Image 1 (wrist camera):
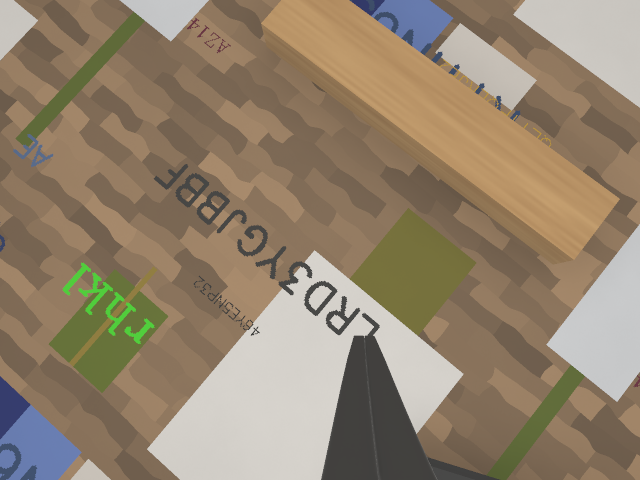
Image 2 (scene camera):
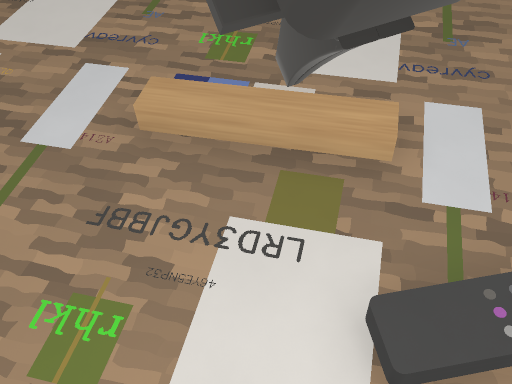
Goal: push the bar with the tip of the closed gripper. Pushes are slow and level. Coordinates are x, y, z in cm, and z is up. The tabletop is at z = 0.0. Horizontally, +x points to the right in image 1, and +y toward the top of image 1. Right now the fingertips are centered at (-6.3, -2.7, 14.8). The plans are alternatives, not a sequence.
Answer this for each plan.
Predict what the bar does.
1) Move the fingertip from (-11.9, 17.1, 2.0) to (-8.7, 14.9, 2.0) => It slides along with almost no turn.
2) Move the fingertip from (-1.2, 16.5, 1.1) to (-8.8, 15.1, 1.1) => It slides, and turns counterclockwise by about 20° (seen from above).
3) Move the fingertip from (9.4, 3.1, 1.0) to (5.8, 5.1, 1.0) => It slides along with almost no turn.
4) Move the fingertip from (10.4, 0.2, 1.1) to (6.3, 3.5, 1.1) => It slides along with almost no turn.
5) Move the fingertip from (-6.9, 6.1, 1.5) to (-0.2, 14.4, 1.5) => It slides, and turns clockwise by about 35° (seen from above).
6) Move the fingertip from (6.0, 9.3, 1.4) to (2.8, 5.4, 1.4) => It slides, and turns clockwise by about 20° (seen from above).
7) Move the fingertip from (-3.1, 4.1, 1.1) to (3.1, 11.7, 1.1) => It slides, and turns counterclockwise by about 35° (seen from above).
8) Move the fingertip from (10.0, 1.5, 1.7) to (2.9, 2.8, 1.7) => It slides, and turns clockwise by about 10° (seen from above).
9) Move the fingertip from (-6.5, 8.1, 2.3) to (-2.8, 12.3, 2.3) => It slides, and turns clockwise by about 20° (seen from above).
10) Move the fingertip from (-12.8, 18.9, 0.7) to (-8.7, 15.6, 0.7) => It slides along with almost no turn.
